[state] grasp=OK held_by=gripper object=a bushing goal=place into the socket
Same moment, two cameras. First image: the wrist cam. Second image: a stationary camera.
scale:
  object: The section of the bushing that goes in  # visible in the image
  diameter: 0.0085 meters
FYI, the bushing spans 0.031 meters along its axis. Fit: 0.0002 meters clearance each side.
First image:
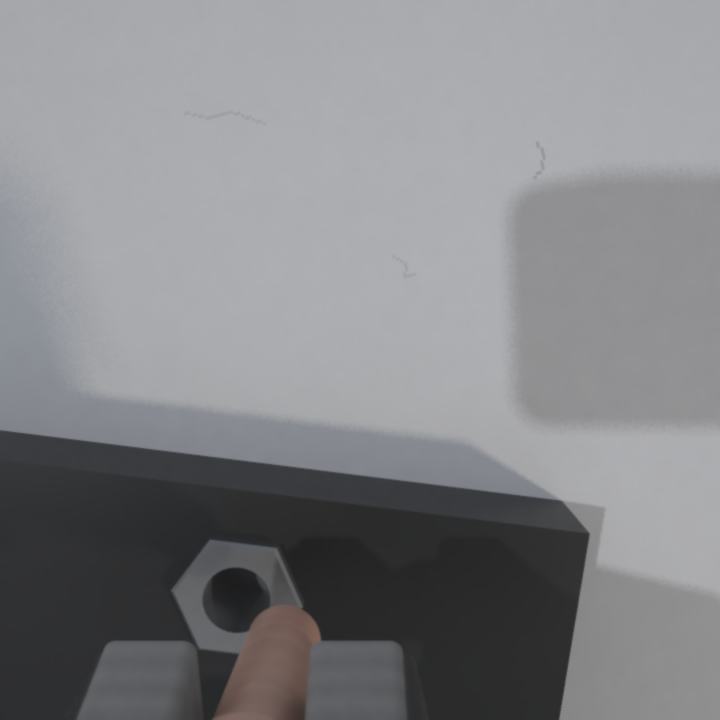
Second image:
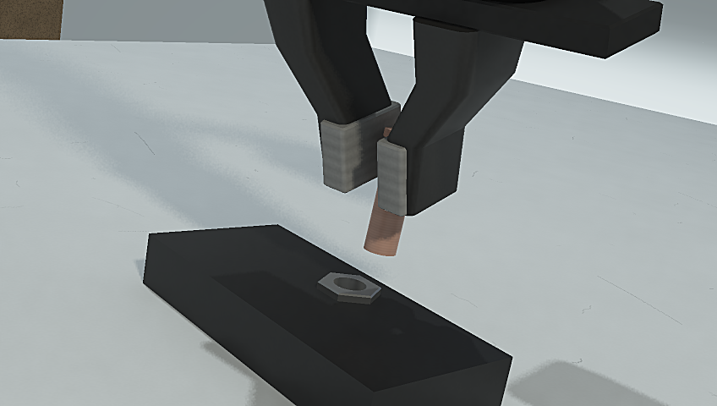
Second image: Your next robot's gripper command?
Swing the bushing's tail end 2.0° left and 3.6° closer to the camera, pivoting on its tip. Move the bushing 6 mm left and 4 mm farther from the camera. Then push it straight in.
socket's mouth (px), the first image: (236, 600)
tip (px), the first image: (284, 641)
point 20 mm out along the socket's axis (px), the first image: (206, 677)
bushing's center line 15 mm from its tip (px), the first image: (267, 701)
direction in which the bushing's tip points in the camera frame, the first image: [0.02, -0.04, 1.00]
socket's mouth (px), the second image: (350, 283)
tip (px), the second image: (379, 250)
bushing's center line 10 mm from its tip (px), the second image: (388, 213)
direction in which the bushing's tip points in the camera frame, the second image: [-0.21, 0.96, 0.20]
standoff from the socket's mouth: 12 mm
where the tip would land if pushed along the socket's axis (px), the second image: (371, 294)
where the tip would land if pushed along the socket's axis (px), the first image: (293, 599)
